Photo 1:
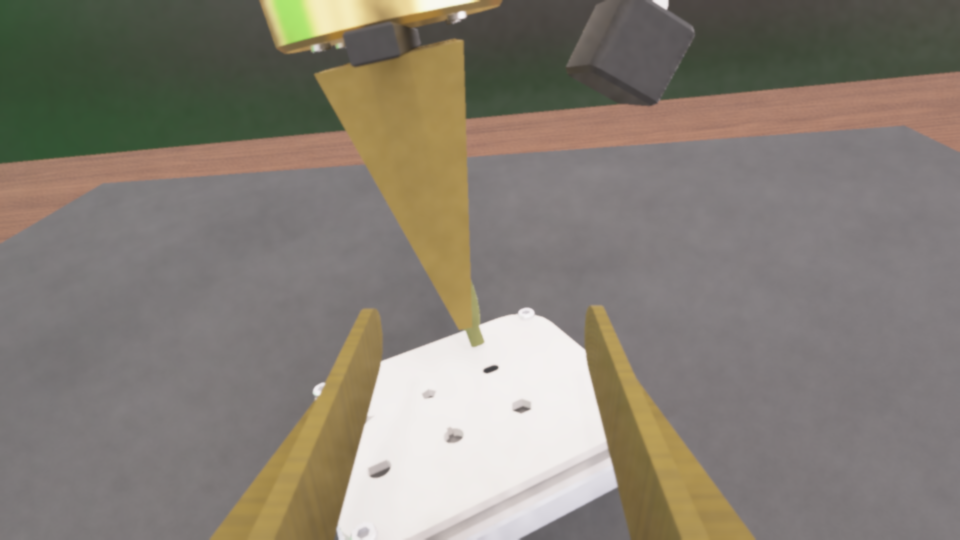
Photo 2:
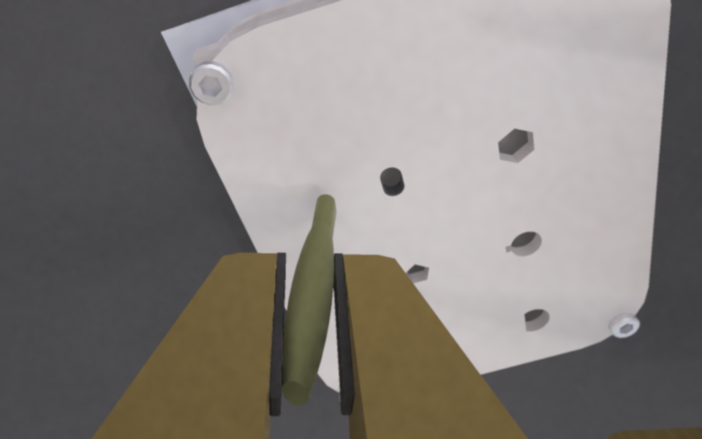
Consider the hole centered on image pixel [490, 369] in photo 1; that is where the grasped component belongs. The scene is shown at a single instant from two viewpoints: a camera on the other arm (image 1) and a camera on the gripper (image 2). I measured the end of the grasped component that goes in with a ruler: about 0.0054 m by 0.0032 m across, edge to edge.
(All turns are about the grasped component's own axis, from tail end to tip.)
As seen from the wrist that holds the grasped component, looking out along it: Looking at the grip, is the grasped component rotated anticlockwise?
yes
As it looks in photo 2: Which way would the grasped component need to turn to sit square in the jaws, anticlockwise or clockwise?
clockwise
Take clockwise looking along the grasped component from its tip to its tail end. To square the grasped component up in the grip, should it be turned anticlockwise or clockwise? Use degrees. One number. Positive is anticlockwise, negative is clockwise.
10
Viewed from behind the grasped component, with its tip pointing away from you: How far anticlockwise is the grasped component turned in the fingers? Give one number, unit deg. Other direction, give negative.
10
